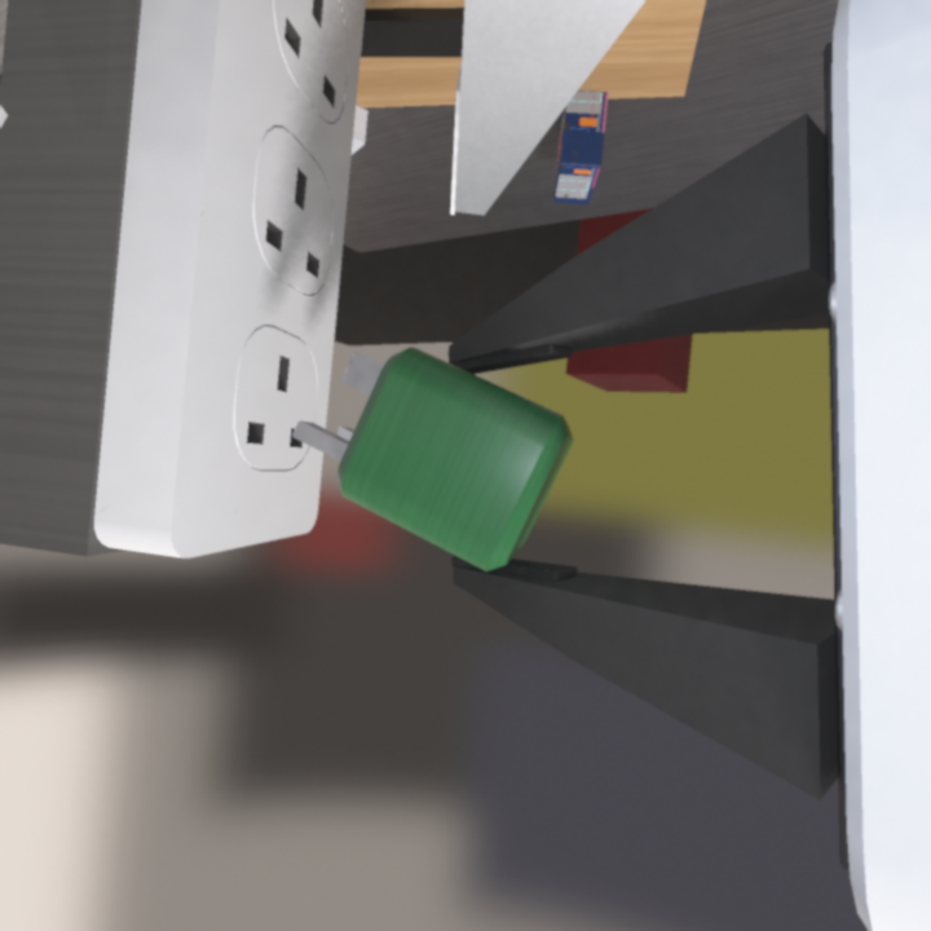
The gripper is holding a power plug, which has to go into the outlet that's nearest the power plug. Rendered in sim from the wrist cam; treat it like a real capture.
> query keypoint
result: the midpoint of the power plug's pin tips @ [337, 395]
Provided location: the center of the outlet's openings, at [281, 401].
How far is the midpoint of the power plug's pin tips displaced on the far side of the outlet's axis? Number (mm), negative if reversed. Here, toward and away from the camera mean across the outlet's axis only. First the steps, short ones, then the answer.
Tip at [337, 395], outlet at [281, 401]
Gap along the axis ≈ 22.7 mm
Pushed straight in, it lands at [253, 389]
Its miss has a component of 28.1 px nearer to the camera
Scale that way ≈ 2.02 px/mm
Offset = 28.1 / 2.02 = 13.9 mm
Final answer: -13.9

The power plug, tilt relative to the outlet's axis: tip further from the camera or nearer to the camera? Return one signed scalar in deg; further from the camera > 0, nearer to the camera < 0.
2

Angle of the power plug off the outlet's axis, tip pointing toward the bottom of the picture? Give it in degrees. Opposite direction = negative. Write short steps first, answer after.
Tip at [337, 395]
50 mm back along its center line: [522, 485]
If it were straight, that would be at [543, 411]
The difference has a component of 75.8 px toward the bottom of the picture
At about 4.39 px/mm, that's 75.8 / 4.39 = 17.3 mm
Its back end leans asin(17.3 / 50) = 20° that way, so its tip points toward the top of the picture
Final answer: -20

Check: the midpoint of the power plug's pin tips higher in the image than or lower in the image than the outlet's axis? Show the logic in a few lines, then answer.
Tip at [337, 395], outlet at [281, 401]
Gap along the axis ≈ 22.7 mm
Pushed straight in, it lands at [253, 389]
Its miss has a component of 10.0 px toward the top of the picture
Scale that way ≈ 3.82 px/mm
Offset = 10.0 / 3.82 = 2.6 mm
Final answer: higher
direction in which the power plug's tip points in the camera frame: [-0.88, -0.43, 0.18]
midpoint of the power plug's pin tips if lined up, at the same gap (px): [358, 407]
